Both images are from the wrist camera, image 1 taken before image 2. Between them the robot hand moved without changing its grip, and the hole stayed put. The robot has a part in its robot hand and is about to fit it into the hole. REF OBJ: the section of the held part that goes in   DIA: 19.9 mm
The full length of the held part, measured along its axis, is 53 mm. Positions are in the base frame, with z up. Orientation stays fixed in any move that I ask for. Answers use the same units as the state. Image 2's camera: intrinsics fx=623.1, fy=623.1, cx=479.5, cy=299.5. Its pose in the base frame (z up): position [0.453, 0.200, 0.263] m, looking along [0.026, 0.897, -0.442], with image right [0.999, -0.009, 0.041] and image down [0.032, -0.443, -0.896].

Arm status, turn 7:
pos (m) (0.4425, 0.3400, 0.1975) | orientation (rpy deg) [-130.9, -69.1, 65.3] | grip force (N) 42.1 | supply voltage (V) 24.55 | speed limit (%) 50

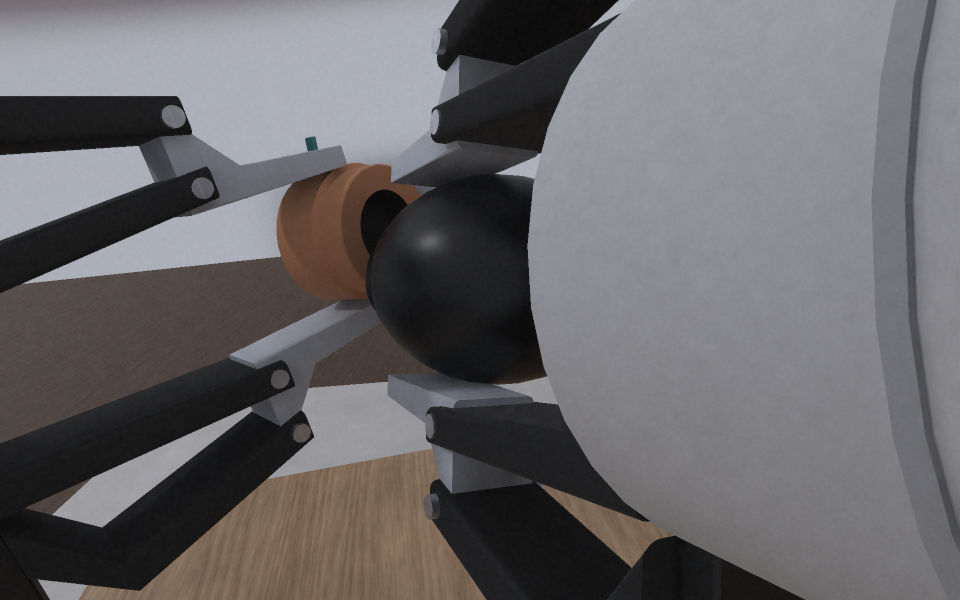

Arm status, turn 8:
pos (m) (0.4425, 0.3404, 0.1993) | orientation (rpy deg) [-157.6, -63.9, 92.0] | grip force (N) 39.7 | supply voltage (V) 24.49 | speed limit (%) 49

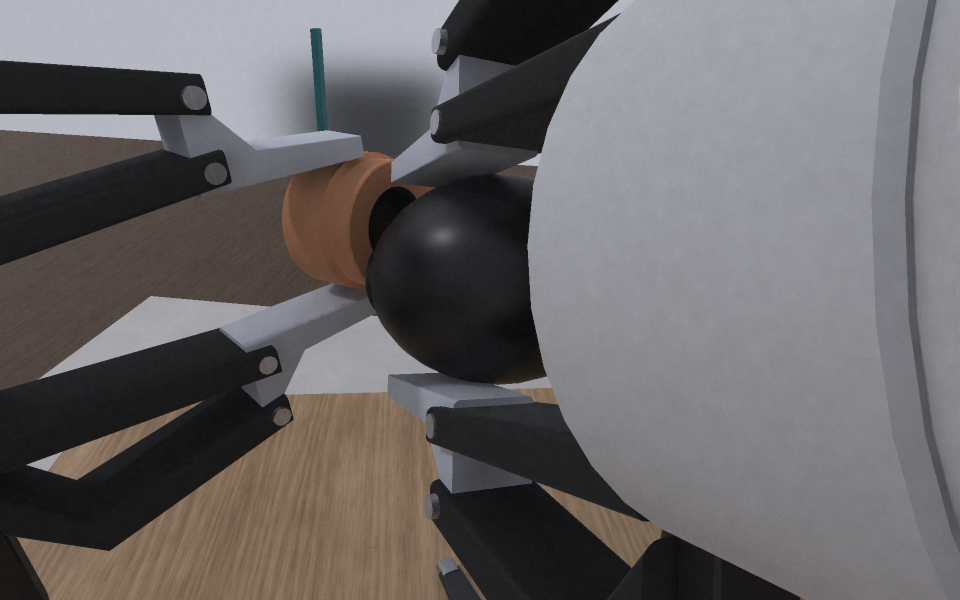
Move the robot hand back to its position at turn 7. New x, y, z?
(0.4425, 0.3400, 0.1975)

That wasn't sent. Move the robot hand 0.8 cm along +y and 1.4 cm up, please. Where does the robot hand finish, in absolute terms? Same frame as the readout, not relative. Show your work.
Now at (0.4425, 0.3404, 0.1993)
Move by (0.0000, 0.0080, 0.0140)
x: 0.4425 + 0.0000 = 0.4425
y: 0.3404 + 0.0080 = 0.3484
z: 0.1993 + 0.0140 = 0.2133
=> (0.4425, 0.3484, 0.2133)

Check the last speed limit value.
49%
